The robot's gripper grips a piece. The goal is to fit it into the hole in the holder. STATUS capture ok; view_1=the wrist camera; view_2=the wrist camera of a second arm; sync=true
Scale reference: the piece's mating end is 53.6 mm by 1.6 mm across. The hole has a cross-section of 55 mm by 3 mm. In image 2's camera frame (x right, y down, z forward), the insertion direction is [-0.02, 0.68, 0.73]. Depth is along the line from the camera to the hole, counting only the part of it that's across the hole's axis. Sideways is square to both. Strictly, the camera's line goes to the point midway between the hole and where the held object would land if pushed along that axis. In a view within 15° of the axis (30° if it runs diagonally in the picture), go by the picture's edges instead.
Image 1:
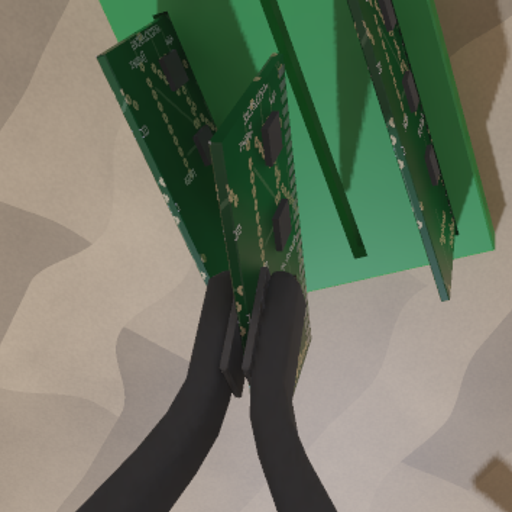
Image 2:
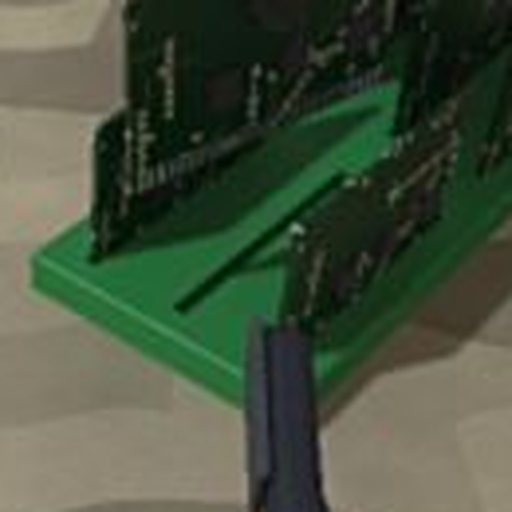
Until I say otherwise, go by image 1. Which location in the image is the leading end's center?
(294, 211)
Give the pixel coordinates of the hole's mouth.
(315, 132)
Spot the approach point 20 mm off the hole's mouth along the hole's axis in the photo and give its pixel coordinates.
(295, 170)
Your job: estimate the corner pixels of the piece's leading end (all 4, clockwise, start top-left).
(273, 57), (283, 57), (311, 335), (303, 334)
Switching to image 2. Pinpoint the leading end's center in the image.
(260, 135)
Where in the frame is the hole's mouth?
(267, 237)
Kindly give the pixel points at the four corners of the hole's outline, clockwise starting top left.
(170, 307), (341, 169), (354, 175), (184, 315)
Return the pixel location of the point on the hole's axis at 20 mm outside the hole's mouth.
(282, 146)
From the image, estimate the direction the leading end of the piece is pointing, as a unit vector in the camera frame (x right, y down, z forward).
[0.05, 0.66, 0.75]
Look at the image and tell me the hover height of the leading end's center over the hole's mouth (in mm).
24 mm
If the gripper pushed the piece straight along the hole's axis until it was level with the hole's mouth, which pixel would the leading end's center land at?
(244, 248)
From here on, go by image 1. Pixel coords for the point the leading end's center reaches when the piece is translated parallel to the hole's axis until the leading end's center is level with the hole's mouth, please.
(318, 161)
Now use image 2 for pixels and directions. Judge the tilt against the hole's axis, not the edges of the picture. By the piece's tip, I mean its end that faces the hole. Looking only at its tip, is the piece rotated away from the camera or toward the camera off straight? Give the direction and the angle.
Away from the camera, 2.2°
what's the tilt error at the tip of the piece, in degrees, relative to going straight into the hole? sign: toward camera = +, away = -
-2.2°
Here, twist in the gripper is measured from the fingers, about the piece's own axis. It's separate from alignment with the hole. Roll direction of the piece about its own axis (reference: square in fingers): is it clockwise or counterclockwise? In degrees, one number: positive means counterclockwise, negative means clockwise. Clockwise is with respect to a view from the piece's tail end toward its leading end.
-1.3
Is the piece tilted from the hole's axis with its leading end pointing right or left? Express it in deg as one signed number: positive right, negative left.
3.6
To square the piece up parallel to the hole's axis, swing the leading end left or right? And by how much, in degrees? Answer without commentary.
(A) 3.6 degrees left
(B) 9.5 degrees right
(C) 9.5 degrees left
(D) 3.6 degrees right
A
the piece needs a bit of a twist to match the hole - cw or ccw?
ccw
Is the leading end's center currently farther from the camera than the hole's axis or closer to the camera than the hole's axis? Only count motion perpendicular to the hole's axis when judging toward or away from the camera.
Closer
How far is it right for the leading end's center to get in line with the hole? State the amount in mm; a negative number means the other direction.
4
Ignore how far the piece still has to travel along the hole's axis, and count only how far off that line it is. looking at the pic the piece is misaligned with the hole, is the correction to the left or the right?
to the right
